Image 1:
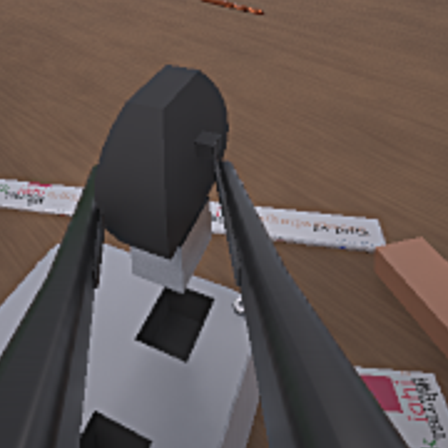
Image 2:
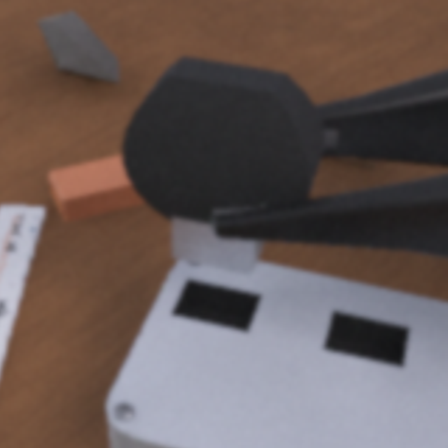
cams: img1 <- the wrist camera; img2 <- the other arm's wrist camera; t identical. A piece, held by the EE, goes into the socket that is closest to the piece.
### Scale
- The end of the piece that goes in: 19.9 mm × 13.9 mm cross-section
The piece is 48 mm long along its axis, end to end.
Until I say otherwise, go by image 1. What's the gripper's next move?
It's lined up and straight, so slide it straight in.

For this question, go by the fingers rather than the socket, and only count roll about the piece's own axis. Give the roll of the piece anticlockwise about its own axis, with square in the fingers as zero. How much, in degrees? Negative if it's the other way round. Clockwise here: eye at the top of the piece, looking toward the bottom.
-27
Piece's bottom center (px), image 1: (173, 257)
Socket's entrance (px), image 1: (176, 318)
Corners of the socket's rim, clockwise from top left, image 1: (167, 280), (215, 298), (187, 363), (134, 339)
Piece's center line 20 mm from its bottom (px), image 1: (170, 188)
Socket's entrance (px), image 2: (217, 304)
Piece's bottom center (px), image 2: (219, 249)
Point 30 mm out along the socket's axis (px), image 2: (221, 212)
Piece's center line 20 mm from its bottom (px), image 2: (223, 183)
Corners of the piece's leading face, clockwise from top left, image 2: (190, 226), (263, 241), (250, 275), (174, 258)
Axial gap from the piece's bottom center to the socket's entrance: 18.5 mm
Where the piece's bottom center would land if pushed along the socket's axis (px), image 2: (217, 304)
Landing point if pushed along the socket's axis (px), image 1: (176, 318)
